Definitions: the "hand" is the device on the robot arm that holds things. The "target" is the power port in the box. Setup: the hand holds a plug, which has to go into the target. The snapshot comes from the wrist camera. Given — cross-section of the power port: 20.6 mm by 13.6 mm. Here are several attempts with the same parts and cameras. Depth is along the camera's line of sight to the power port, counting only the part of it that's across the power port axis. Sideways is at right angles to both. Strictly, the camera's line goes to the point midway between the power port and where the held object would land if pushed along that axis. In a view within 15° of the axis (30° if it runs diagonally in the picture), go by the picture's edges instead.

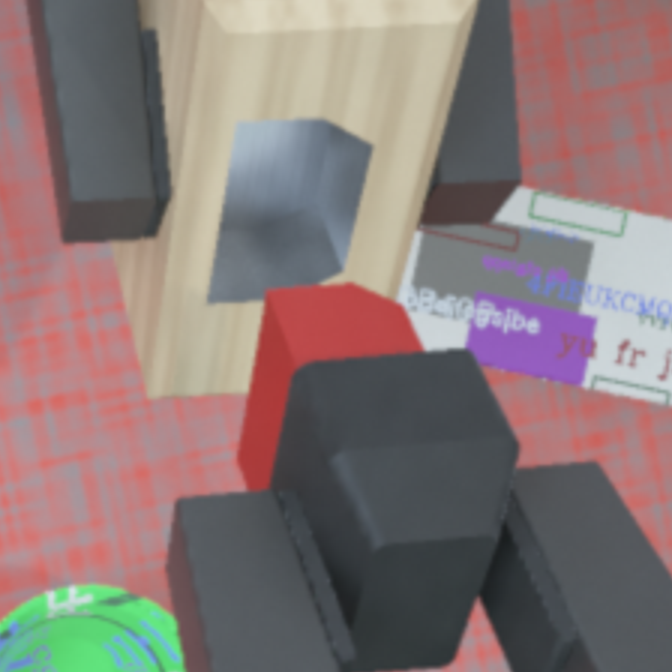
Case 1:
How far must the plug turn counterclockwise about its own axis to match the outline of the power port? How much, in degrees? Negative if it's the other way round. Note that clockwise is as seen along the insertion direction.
-1.1

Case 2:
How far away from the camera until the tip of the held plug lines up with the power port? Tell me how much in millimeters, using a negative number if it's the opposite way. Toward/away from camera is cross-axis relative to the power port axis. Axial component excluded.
-3.8

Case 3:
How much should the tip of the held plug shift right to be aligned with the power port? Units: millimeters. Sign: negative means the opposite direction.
2.3
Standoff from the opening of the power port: 18.8 mm

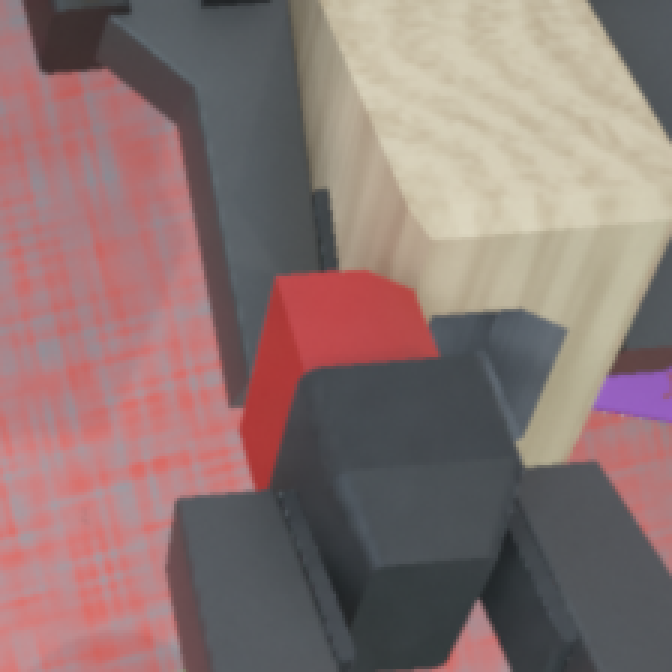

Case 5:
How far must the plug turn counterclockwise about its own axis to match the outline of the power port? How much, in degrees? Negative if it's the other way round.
-0.2

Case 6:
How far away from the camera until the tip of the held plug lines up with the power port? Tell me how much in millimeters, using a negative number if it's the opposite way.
14.2

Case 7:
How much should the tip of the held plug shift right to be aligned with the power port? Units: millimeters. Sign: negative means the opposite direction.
10.9
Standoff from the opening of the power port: 0.6 mm

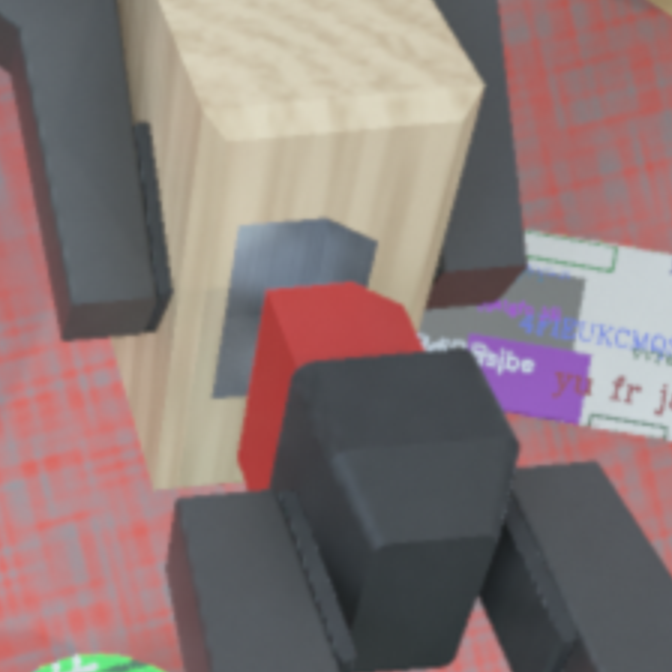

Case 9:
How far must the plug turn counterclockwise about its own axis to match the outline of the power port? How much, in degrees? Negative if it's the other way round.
0.0

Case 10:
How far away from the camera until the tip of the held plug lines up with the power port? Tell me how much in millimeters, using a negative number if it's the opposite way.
0.0

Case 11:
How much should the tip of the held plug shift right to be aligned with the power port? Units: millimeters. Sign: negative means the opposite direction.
0.0
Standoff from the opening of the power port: 9.1 mm

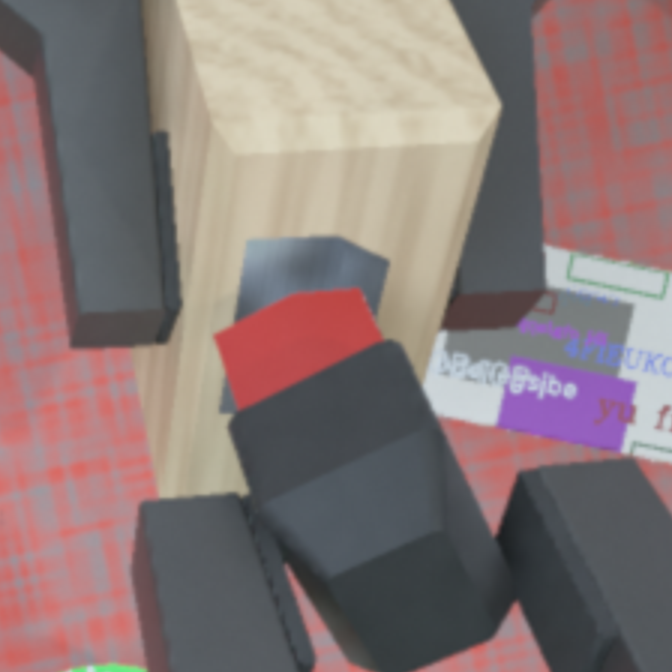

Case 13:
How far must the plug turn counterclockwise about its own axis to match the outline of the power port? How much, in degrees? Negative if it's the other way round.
-29.9

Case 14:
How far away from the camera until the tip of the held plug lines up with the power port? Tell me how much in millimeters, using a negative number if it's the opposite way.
-0.2

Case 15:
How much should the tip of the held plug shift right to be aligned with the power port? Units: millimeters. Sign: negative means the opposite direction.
0.0
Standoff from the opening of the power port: 6.2 mm

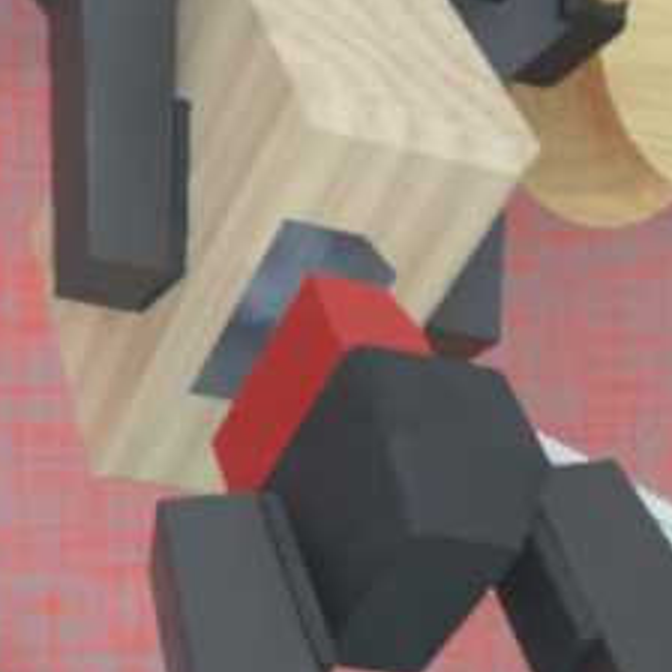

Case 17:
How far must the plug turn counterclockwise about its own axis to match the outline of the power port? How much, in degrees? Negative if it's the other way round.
0.0

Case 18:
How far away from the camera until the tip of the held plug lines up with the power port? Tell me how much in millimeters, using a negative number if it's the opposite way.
-0.3

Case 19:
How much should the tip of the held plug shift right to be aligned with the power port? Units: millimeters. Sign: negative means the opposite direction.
-0.1
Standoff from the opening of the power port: 7.0 mm
